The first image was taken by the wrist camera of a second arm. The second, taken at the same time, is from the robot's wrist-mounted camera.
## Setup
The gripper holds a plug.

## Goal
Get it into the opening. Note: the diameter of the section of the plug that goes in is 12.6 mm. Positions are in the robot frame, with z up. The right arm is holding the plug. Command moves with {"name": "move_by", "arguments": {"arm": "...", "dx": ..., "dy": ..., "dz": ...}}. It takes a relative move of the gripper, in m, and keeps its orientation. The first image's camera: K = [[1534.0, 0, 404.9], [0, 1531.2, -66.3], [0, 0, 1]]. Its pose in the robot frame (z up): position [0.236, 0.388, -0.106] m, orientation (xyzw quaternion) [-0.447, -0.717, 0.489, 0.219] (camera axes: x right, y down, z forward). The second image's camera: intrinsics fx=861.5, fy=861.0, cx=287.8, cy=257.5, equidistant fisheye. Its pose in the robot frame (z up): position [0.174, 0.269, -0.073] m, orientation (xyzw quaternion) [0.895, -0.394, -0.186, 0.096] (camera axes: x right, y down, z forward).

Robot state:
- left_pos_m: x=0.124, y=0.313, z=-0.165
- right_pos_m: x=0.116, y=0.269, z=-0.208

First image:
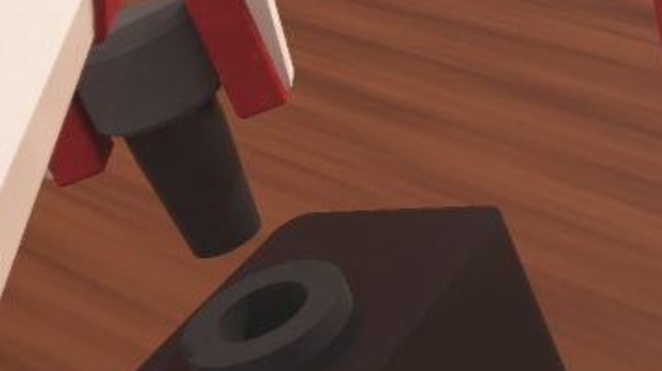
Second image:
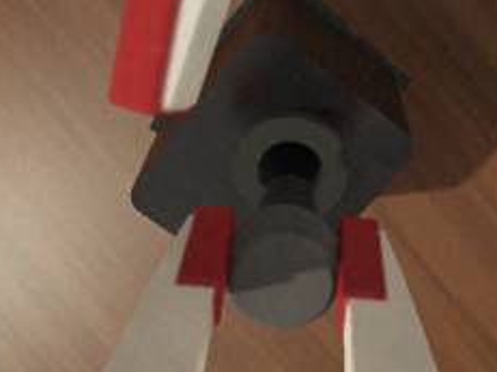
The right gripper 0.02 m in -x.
{"name": "move_by", "arguments": {"arm": "right", "dx": -0.020, "dy": 0.000, "dz": 0.000}}
